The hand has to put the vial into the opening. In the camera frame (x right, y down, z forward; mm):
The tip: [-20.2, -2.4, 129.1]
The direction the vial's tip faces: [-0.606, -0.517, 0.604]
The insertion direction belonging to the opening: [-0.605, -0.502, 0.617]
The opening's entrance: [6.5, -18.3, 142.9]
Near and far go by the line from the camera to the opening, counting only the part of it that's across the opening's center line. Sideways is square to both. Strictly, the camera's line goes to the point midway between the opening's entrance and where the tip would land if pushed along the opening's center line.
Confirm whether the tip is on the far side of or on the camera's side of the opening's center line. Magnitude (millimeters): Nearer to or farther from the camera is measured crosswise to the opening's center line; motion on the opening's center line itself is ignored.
Camera's side, 18.4 mm

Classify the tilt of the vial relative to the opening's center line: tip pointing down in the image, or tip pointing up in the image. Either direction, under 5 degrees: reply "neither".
neither

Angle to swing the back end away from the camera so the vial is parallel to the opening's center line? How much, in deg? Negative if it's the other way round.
-0.9

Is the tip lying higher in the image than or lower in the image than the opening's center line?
Lower
